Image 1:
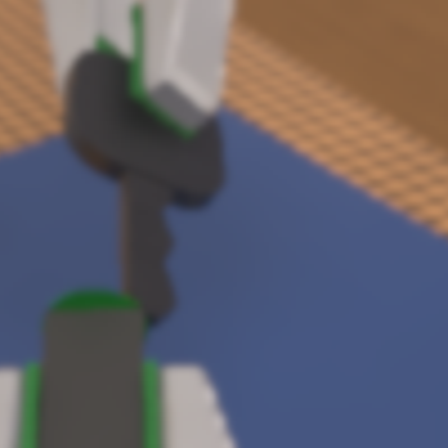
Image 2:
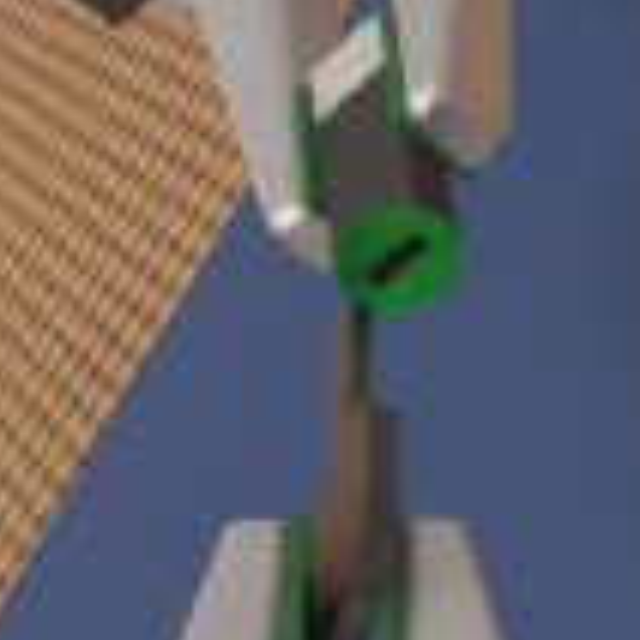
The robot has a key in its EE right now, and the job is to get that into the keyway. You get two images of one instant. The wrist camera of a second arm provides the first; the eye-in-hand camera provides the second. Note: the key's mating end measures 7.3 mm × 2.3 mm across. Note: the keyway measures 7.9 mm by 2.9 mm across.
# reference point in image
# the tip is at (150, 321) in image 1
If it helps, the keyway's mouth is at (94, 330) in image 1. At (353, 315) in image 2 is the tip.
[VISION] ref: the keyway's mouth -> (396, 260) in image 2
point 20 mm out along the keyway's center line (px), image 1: (96, 237)
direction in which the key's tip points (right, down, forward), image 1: [0.03, 0.75, -0.66]
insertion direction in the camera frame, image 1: [0.03, 0.67, -0.74]
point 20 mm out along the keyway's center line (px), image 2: (414, 390)
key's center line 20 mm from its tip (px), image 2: (350, 434)
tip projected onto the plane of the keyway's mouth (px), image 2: (351, 301)
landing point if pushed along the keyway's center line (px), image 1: (150, 332)
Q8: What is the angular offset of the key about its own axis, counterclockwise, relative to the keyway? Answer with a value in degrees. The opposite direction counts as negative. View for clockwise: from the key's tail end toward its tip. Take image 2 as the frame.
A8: 30.0
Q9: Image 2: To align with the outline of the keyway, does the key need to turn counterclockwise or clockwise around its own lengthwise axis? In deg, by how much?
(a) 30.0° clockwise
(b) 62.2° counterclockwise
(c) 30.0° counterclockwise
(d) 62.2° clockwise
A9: a
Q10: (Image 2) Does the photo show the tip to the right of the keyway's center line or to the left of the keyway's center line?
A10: left
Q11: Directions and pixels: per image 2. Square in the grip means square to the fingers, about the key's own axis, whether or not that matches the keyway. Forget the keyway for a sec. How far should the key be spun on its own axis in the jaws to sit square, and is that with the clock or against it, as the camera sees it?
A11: 16.6 degrees against the clock
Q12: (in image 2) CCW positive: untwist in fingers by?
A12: +16.6°
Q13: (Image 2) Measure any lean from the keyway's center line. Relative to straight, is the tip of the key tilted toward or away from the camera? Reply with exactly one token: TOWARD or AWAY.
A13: AWAY
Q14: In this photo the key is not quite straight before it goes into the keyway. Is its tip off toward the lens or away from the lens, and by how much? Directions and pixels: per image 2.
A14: Away from the lens, 5.5°
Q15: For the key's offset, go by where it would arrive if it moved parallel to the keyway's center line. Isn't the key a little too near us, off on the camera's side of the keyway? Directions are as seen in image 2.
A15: No
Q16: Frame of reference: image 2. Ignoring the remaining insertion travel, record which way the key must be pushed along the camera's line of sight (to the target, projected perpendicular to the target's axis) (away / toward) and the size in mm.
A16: Toward, 4.7 mm
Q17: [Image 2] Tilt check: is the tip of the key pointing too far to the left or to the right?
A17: right
